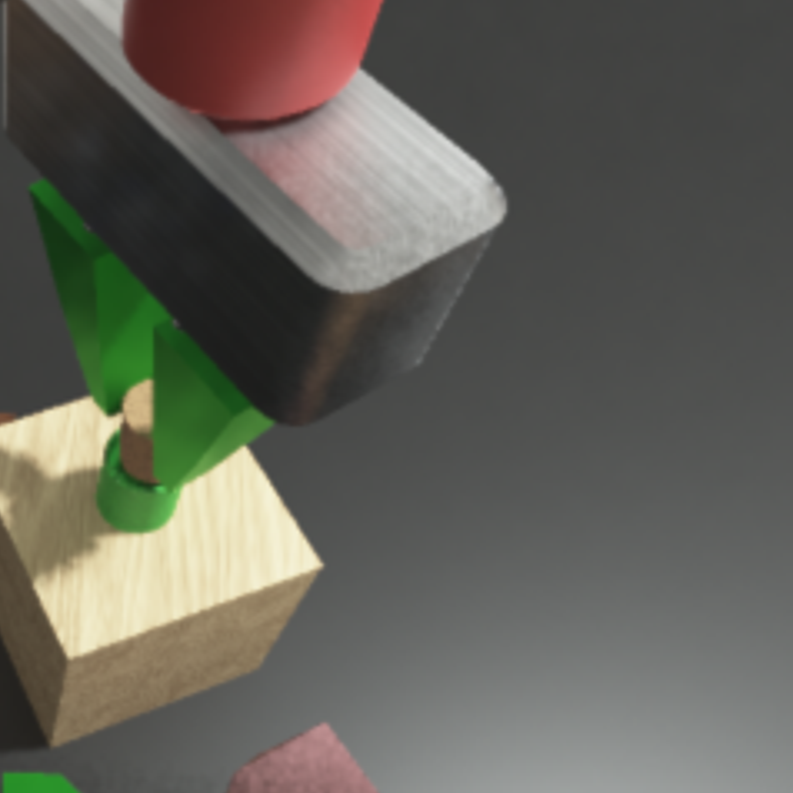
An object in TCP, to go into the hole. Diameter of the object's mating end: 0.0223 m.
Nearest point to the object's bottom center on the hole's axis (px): (148, 451)
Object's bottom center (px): (151, 457)
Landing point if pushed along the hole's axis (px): (150, 461)
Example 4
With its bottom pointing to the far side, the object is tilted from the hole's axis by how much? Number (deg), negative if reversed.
-2.6
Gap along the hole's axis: 2.0 mm
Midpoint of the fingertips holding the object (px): (149, 437)
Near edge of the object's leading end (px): (145, 481)
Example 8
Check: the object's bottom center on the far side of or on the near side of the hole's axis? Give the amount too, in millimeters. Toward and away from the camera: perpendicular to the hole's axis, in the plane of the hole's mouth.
Near side, 1.8 mm
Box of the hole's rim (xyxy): [108, 424, 185, 487]
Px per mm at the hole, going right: 3.3
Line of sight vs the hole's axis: 35.3 degrees
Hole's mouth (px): (147, 455)
